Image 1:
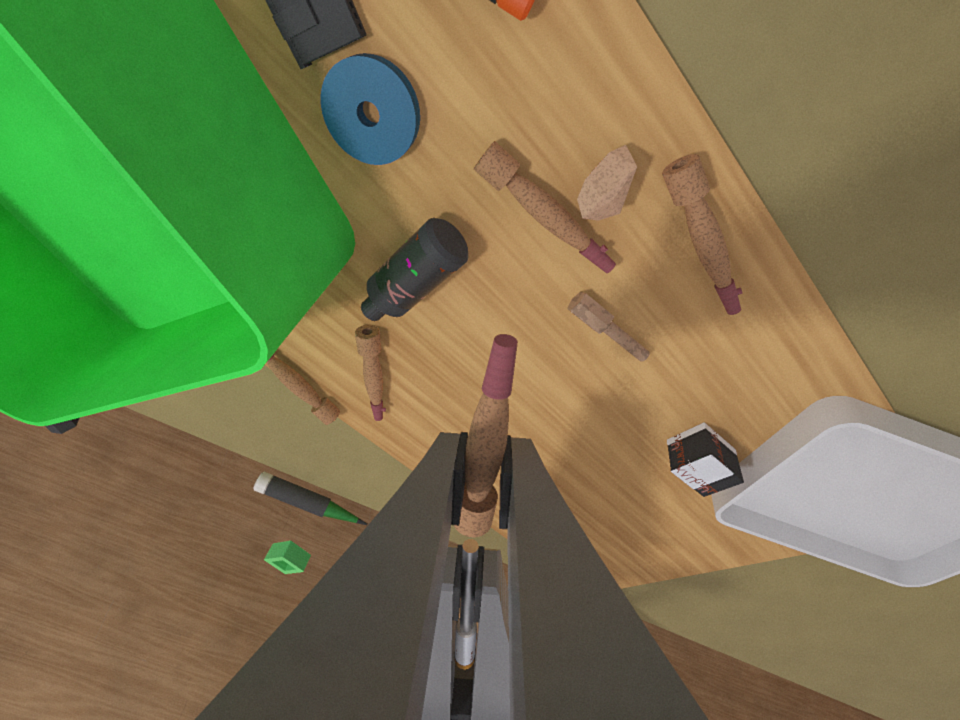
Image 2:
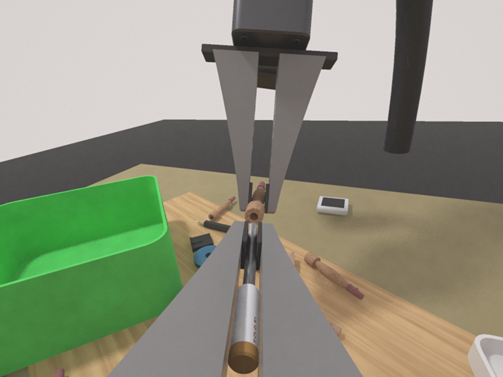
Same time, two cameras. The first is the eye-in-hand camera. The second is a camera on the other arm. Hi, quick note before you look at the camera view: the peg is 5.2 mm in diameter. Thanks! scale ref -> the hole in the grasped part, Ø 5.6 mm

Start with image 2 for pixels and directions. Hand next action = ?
Tilt the grasped part's rear end 5° to the left, pivoting on its leading end. Then slide it straight on.
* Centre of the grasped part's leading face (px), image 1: (472, 519)
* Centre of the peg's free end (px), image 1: (470, 545)
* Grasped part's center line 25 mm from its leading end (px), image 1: (482, 466)
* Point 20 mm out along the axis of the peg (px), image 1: (472, 507)
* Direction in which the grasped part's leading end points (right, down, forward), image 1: [-0.12, 0.80, 0.59]
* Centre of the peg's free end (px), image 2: (253, 226)
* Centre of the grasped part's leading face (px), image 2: (253, 216)
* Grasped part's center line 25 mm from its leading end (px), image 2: (257, 202)
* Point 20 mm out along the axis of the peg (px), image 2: (254, 212)
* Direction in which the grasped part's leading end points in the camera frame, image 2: [-0.12, 0.33, -0.94]
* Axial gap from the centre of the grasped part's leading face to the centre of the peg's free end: 1.4 cm
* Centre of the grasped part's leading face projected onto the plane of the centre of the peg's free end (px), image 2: (253, 226)
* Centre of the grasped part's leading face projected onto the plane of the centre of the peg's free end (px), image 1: (470, 545)
